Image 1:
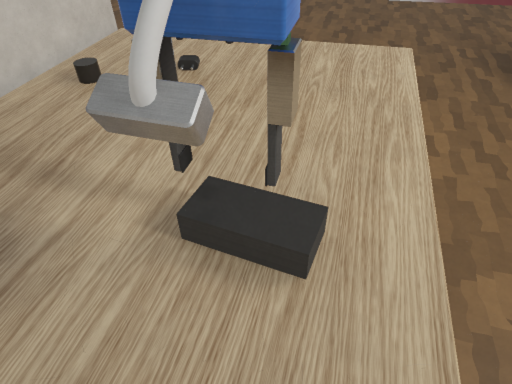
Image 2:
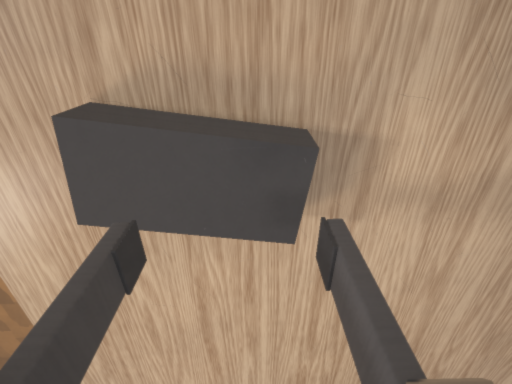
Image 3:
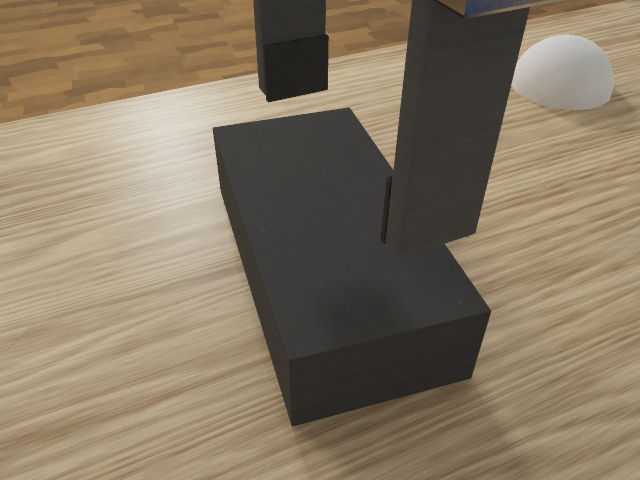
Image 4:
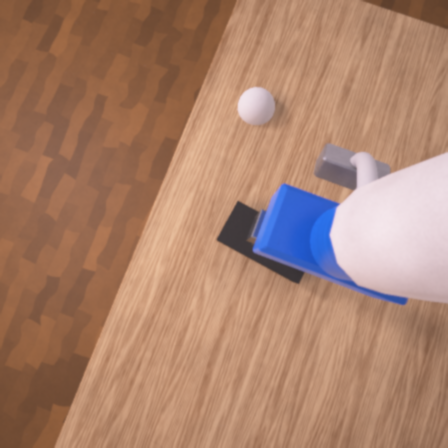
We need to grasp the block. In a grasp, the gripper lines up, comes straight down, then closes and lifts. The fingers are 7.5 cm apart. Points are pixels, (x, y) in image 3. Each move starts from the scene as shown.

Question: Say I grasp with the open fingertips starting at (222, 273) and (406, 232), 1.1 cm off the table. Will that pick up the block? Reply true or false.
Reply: true

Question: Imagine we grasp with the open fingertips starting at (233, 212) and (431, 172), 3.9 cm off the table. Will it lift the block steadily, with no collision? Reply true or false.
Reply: false

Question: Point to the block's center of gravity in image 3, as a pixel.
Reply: (326, 237)

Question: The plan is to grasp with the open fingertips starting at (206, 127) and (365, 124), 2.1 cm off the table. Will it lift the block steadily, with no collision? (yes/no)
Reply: no

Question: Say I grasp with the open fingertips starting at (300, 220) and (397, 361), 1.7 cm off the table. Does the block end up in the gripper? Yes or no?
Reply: No

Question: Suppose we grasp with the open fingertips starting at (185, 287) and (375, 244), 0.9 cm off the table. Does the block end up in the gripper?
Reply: No.

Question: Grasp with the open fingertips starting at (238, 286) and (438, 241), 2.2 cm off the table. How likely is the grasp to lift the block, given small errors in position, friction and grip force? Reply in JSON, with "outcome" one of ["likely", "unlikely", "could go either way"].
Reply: {"outcome": "likely"}
